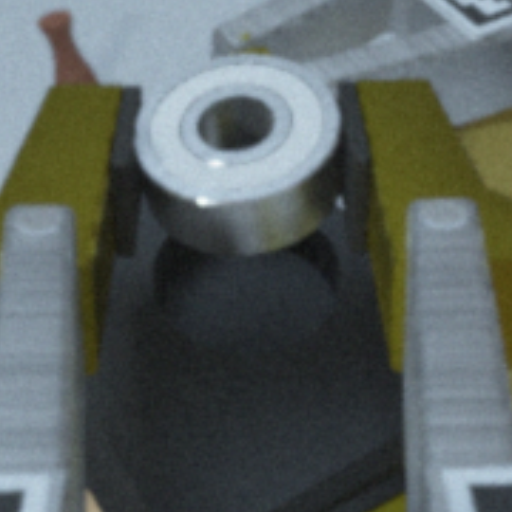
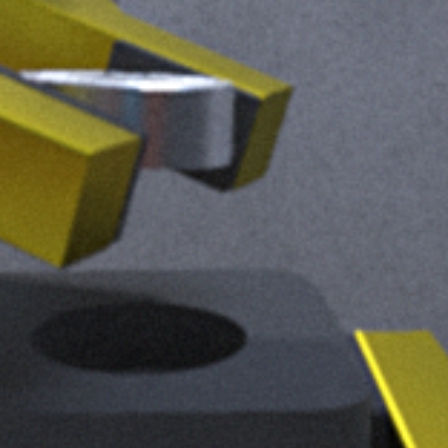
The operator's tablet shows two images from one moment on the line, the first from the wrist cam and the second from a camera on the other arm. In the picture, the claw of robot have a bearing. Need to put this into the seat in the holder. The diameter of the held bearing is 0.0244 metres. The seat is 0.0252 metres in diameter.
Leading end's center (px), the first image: (244, 174)
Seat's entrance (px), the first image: (246, 273)
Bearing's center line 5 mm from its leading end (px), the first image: (239, 145)
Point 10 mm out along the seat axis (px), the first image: (245, 222)
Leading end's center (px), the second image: (121, 156)
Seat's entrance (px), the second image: (138, 335)
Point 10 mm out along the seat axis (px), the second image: (137, 252)
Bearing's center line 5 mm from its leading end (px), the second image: (123, 112)
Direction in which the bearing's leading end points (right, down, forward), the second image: [-0.03, 0.99, 0.15]
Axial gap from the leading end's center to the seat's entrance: 20.9 mm
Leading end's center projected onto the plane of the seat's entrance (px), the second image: (123, 332)
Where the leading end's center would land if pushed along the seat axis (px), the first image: (246, 285)

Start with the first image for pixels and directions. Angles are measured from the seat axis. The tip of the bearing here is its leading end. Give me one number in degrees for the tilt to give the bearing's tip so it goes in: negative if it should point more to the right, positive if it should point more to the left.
+6°

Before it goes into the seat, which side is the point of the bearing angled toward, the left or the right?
It's angled toward the right.

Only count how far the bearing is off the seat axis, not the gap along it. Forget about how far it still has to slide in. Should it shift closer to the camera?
No

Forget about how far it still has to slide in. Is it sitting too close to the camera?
Yes

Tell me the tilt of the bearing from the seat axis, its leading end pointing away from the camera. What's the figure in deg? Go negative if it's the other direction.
0
